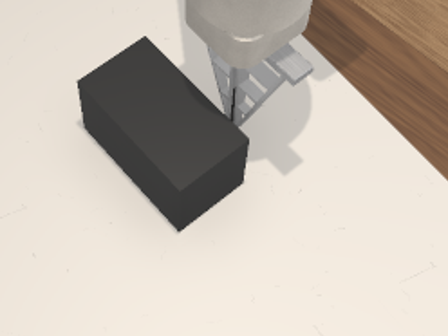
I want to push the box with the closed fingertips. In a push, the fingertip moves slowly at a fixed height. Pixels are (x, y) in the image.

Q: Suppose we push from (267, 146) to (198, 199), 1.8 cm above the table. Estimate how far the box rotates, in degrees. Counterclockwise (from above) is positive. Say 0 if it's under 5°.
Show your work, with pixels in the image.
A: In the image, it goes mostly left.
The center of mass is at (161, 133). Projected to the push's height, it's at (162, 140).
The push's line passes below the center of mass.
Pushing left, below the center of mass, turns it clockwise.
Answer: -33
